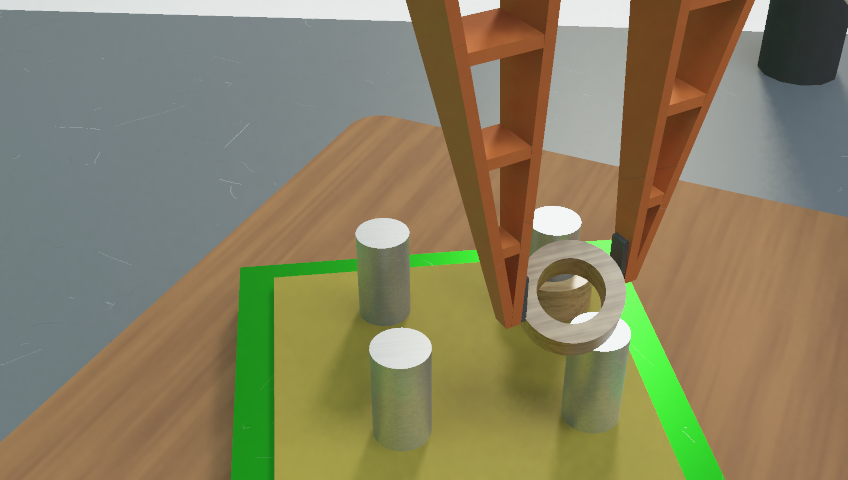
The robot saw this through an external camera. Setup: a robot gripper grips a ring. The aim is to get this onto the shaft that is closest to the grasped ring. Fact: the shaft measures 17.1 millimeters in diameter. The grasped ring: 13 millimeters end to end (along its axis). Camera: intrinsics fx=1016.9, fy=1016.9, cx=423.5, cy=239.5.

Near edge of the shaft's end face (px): [598, 351]
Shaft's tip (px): [600, 331]

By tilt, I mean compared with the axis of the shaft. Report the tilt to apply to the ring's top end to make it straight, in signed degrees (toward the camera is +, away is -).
-35°

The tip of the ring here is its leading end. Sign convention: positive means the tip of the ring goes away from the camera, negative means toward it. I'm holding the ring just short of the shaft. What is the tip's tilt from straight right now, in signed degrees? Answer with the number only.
35
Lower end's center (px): [567, 305]
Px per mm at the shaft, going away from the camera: 2.3
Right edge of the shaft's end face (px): [631, 334]
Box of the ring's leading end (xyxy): [516, 256, 620, 355]

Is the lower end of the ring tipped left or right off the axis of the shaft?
Left

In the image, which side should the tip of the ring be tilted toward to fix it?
Right

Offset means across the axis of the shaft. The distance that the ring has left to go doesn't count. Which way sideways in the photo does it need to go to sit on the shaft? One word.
right

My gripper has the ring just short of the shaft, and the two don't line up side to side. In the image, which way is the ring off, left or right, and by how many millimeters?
Left, 9 mm
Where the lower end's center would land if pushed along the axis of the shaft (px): [565, 327]
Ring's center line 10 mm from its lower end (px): [570, 294]
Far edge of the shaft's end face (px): [601, 312]
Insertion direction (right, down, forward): [0.00, 0.82, 0.57]
